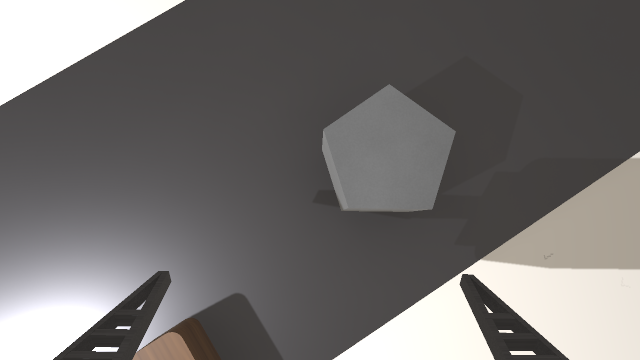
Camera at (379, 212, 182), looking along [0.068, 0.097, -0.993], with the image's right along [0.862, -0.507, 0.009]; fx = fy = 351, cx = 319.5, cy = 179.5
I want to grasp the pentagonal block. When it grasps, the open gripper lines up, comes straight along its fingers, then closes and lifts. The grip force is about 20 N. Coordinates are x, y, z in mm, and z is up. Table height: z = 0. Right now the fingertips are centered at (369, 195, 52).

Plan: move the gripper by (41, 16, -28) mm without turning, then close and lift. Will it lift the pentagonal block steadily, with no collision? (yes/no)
yes
